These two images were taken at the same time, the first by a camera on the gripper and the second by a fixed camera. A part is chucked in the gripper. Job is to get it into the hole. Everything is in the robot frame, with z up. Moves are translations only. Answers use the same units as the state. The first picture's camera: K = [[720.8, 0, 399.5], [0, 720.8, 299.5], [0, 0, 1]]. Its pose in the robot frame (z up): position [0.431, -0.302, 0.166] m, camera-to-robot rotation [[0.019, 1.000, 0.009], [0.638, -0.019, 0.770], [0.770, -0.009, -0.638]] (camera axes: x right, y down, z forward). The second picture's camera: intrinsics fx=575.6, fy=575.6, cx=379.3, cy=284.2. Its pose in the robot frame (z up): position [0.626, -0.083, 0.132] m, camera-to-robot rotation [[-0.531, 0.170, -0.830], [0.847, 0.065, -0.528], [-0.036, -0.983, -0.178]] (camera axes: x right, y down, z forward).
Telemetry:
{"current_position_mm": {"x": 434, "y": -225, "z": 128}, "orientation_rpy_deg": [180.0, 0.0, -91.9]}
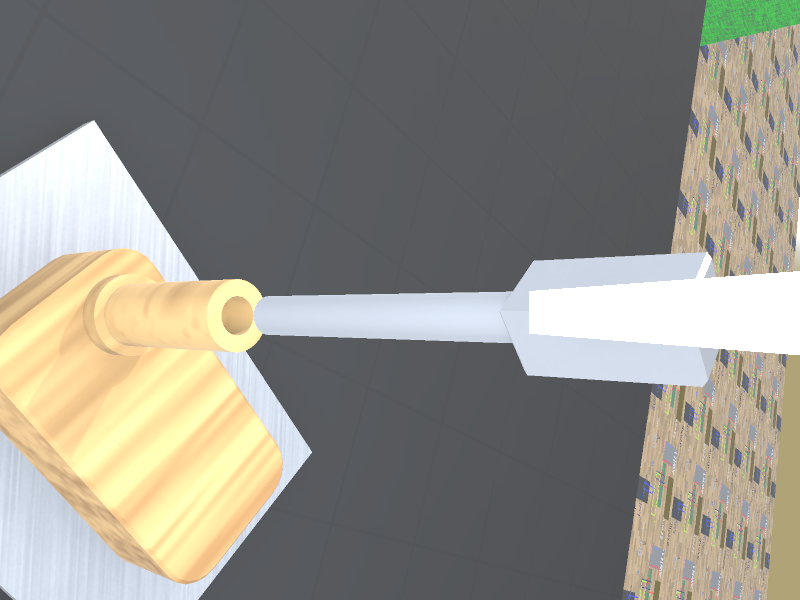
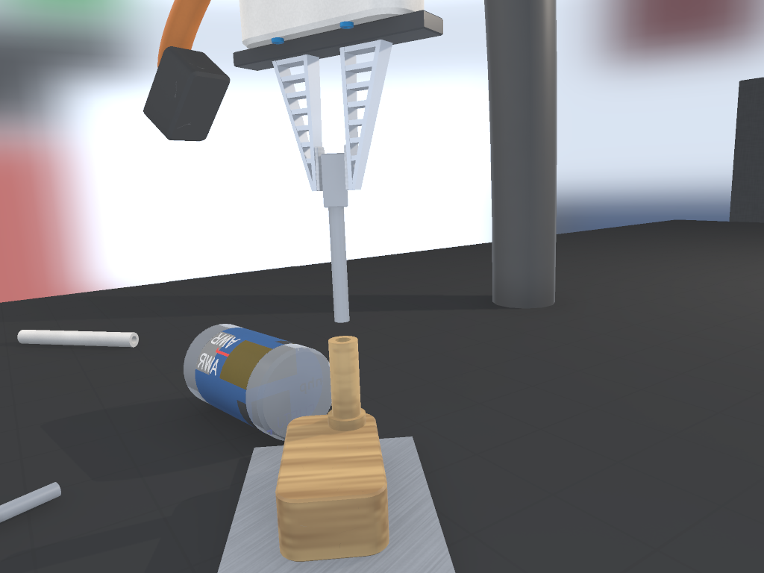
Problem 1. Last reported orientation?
[180.0, 0.0, -91.9]

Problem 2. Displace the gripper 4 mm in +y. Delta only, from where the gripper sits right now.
{"x": 0, "y": 4, "z": 0}
